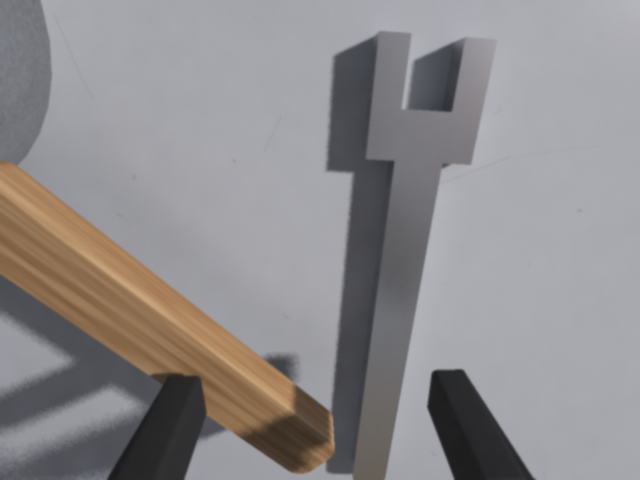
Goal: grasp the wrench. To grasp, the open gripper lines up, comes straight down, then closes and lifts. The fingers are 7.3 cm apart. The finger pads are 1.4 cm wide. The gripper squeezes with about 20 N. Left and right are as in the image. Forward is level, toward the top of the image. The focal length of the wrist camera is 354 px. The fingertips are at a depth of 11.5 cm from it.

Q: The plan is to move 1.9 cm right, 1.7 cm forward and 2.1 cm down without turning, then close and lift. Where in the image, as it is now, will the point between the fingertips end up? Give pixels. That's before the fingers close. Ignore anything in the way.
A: (368, 311)

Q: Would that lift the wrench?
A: No.

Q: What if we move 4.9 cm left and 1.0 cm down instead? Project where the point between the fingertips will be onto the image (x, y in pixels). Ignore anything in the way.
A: (175, 372)

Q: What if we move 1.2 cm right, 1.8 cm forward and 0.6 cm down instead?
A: (353, 335)

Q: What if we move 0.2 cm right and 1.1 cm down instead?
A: (322, 368)

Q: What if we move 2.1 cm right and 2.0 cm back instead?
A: (379, 435)

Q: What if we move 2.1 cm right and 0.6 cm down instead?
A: (376, 377)

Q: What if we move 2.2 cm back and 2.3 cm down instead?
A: (316, 389)
